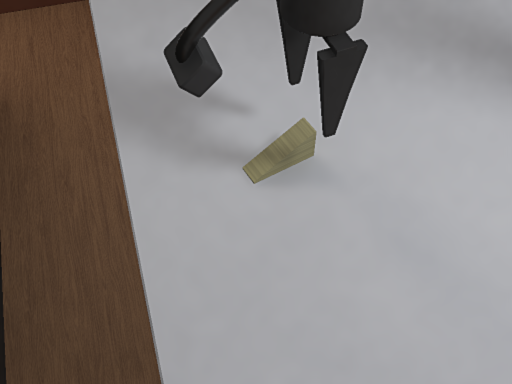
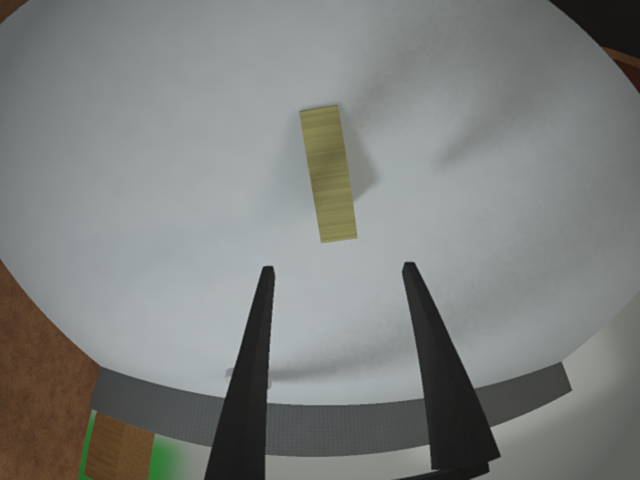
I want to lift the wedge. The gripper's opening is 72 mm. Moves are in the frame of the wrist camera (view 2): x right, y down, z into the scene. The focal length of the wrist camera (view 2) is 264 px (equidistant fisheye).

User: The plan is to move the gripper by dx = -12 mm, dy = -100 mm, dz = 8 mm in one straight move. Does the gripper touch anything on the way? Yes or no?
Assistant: Yes
